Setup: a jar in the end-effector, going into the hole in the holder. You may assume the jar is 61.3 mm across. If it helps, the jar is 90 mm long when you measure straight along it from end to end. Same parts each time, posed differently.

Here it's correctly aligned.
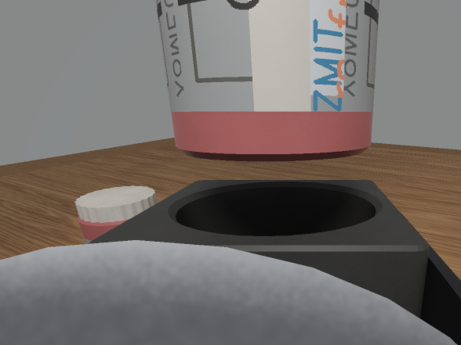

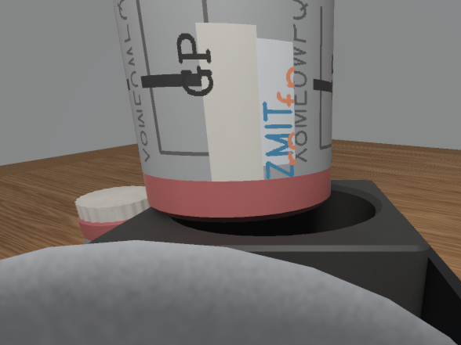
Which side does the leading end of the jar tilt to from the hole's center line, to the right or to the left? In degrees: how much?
0 degrees
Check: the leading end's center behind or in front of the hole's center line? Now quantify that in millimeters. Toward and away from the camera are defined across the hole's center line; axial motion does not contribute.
4.7 mm behind
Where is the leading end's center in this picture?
[244, 197]

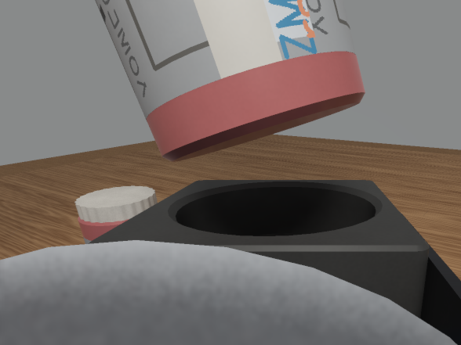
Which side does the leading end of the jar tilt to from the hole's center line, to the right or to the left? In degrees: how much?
16 degrees right
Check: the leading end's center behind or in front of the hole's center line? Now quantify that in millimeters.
7.3 mm in front
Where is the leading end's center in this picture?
[267, 132]

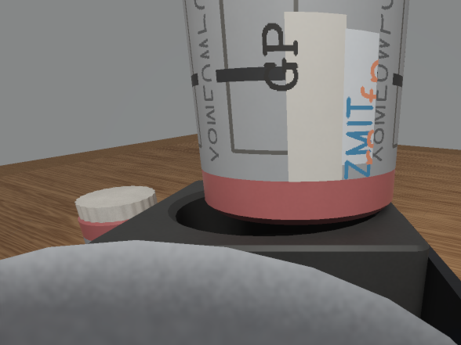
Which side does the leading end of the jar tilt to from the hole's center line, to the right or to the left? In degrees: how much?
0 degrees
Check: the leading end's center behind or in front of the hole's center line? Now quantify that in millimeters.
2.7 mm in front
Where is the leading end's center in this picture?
[300, 198]

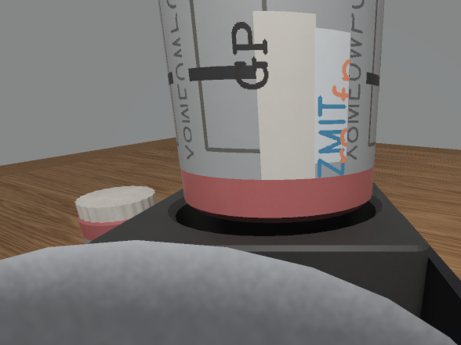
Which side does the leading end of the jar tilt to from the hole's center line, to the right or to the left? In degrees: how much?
0 degrees
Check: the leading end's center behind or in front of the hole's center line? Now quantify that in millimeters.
1.5 mm in front
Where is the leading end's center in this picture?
[280, 196]

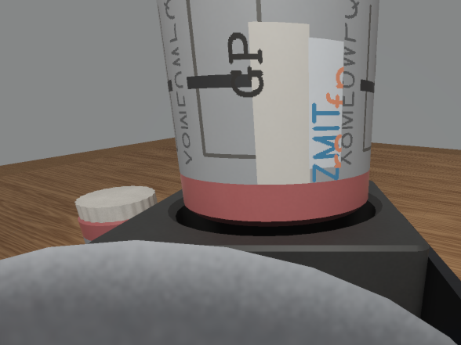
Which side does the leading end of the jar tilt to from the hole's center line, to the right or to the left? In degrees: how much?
0 degrees
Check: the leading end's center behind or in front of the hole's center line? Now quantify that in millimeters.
0.3 mm behind
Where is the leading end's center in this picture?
[278, 200]

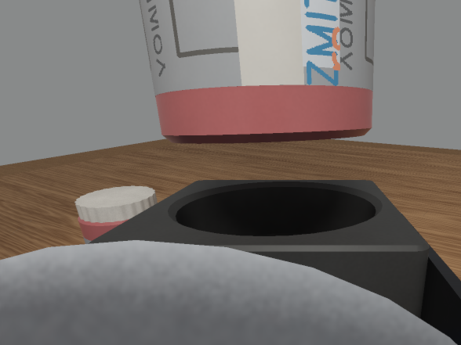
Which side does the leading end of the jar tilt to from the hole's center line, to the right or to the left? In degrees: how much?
2 degrees right
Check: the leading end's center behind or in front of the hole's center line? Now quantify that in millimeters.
5.9 mm in front
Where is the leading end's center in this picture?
[270, 137]

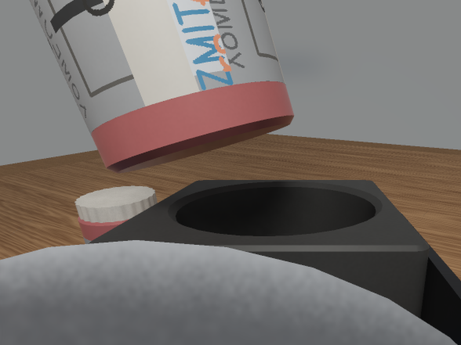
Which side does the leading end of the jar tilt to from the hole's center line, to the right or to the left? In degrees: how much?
15 degrees right
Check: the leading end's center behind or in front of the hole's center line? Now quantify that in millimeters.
6.9 mm behind
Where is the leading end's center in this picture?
[208, 148]
